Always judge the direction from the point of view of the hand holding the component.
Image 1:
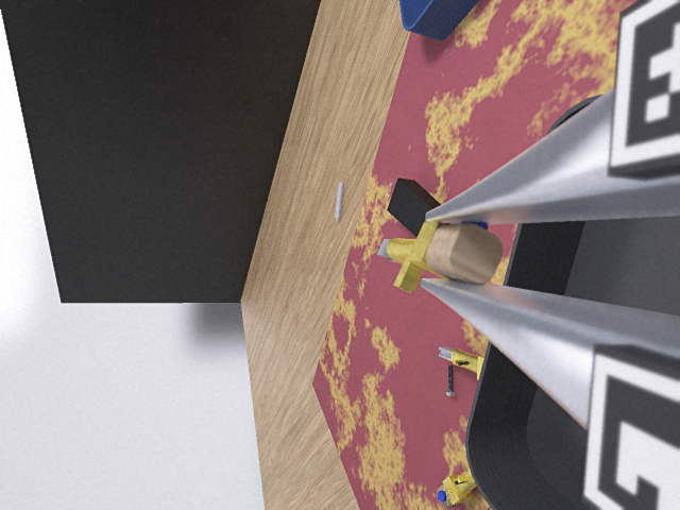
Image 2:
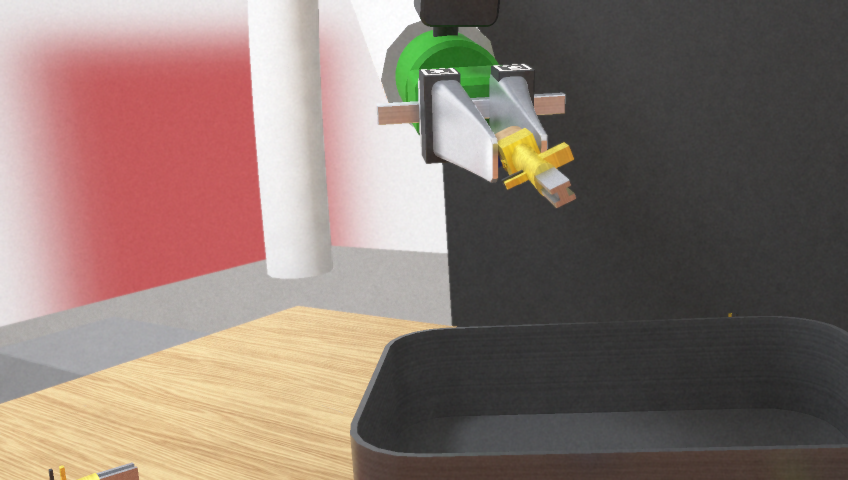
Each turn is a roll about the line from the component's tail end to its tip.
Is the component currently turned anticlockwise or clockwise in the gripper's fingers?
Clockwise
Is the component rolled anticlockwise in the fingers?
No
